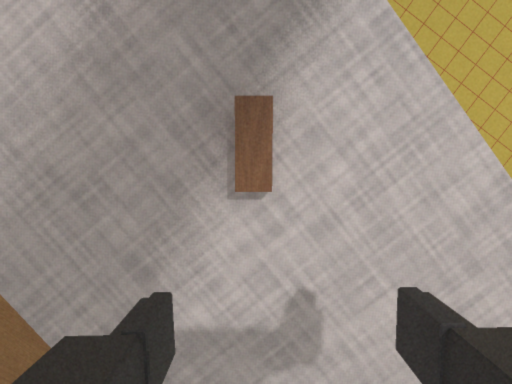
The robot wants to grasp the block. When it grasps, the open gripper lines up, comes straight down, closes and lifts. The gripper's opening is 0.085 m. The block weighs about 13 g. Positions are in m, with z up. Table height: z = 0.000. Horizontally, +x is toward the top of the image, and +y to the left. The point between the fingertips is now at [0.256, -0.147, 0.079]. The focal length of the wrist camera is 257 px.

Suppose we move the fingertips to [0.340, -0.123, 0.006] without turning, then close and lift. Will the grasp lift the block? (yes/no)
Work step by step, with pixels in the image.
Open fingertips: [168, 127] and [301, 124]
Their height above the table: 0.006 m
Way in: clear.
The fingers overlap it by 0.012 m from their tips.
Width at the pads: 0.025 m
Once gripped, the pads press on it head-on.
Weight: about 13 g
Center of mass: [253, 145], 0.013 m horizontally from the middle of where it's gripped
The pads can hold that.
Answer: yes

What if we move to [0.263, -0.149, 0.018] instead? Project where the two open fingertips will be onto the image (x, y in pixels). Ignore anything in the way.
[207, 251] and [344, 248]

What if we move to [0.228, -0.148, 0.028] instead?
[203, 315] and [347, 312]

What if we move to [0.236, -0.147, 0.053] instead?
[192, 329] and [365, 325]

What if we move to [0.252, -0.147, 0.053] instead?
[191, 298] and [366, 294]

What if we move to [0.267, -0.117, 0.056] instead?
[123, 271] and [304, 267]

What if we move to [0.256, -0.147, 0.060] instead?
[187, 297] and [372, 293]

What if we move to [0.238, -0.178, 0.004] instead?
[254, 280] and [379, 277]

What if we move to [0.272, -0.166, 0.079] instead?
[220, 283] and [445, 278]
